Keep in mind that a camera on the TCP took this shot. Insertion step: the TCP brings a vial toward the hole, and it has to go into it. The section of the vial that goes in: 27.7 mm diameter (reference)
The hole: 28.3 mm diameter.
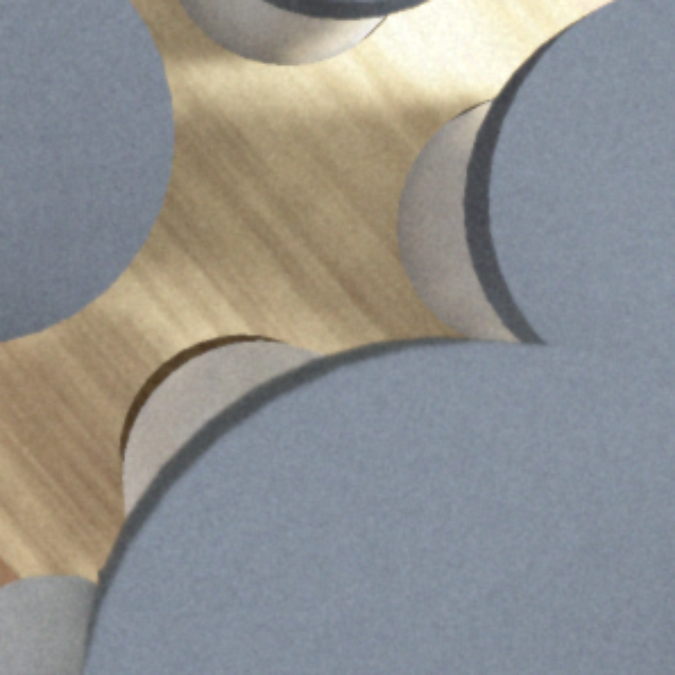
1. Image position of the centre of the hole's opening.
(240, 457)

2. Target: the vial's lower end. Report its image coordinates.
(257, 476)

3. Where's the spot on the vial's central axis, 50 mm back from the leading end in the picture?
(317, 549)

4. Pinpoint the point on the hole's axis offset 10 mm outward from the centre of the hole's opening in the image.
(248, 466)

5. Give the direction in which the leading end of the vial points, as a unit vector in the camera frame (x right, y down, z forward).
[0.03, -0.14, 0.99]

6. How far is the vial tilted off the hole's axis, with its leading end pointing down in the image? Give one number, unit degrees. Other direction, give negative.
0

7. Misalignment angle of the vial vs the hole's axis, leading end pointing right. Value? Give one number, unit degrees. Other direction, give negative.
0

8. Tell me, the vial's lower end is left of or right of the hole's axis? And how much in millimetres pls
0.0 mm
